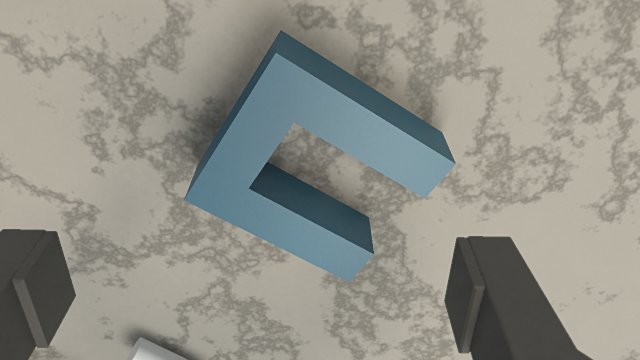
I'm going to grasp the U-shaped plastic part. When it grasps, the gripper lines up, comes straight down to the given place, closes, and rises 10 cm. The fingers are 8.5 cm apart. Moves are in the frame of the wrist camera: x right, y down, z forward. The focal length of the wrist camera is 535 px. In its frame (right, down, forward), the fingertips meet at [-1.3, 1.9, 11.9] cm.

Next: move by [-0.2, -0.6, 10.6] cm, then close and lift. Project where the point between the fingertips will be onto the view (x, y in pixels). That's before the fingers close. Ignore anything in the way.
[283, 210]

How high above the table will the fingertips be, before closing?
1.8 cm

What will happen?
It's held firmly, and lifts cleanly.
